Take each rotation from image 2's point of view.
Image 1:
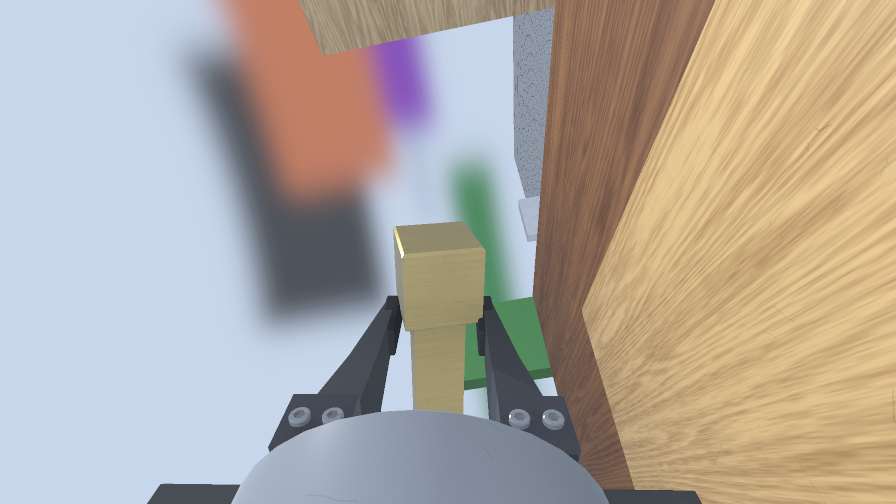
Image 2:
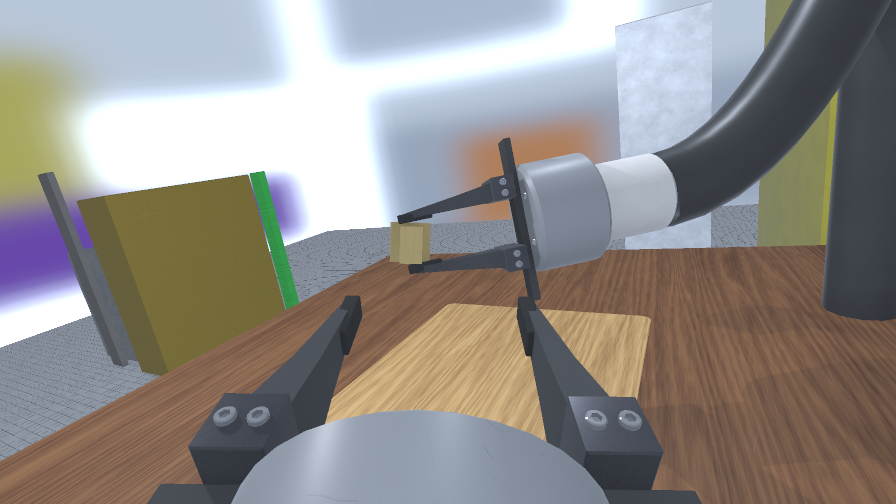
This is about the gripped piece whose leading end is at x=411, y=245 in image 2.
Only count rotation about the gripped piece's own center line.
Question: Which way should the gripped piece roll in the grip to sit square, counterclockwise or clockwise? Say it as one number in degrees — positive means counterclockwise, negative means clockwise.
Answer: +14

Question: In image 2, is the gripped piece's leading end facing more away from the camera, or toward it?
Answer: Toward
